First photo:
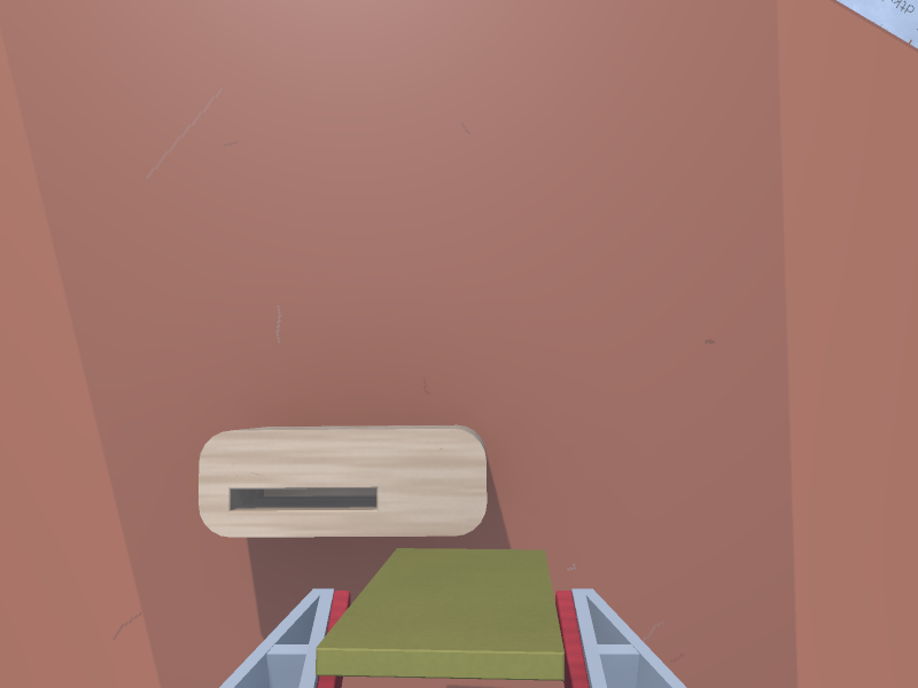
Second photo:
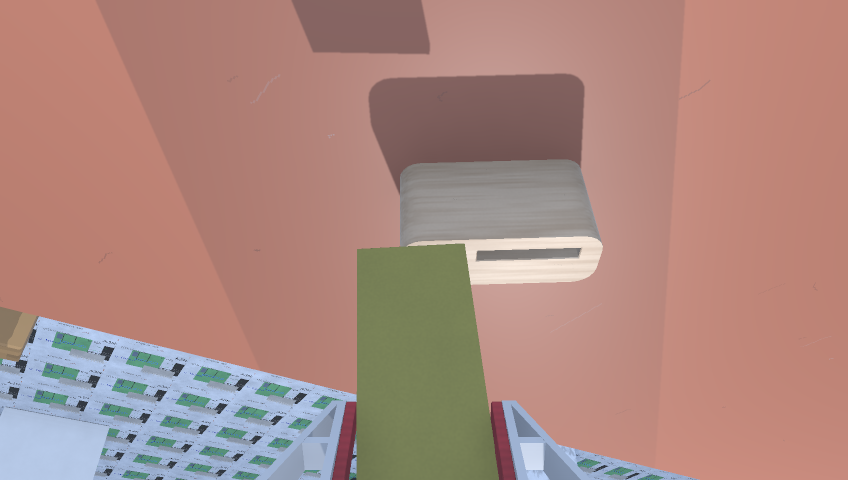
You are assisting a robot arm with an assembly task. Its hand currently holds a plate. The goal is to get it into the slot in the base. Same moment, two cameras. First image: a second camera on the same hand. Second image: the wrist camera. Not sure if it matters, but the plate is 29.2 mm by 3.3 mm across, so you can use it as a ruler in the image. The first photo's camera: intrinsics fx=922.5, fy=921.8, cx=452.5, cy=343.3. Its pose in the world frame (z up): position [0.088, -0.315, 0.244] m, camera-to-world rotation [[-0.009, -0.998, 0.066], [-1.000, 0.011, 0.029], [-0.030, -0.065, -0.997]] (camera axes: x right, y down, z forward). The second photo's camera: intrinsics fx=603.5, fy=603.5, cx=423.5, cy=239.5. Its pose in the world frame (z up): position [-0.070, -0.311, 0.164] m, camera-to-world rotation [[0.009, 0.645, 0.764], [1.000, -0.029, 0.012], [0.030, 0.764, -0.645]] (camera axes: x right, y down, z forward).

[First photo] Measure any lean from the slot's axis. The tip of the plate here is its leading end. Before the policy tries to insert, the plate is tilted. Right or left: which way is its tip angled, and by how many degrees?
Right, 2 degrees
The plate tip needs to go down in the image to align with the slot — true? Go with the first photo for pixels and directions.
No
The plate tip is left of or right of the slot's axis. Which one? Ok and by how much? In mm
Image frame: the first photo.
Right, 34.5 mm
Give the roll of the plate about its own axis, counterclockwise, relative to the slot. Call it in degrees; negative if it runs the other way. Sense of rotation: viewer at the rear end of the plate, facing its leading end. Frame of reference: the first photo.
-1
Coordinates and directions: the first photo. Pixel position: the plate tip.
[470, 557]
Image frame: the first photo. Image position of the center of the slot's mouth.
[303, 499]
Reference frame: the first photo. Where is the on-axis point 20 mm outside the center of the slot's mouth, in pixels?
[282, 510]
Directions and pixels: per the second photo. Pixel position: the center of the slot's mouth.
[528, 254]
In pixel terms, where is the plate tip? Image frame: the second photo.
[411, 249]
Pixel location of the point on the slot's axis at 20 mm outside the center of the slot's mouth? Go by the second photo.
[538, 311]
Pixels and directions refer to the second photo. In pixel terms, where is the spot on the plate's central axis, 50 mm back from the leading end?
[423, 424]
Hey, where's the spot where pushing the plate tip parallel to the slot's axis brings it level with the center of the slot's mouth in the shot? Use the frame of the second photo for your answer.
[410, 233]
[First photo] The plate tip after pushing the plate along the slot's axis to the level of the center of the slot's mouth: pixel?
[471, 552]
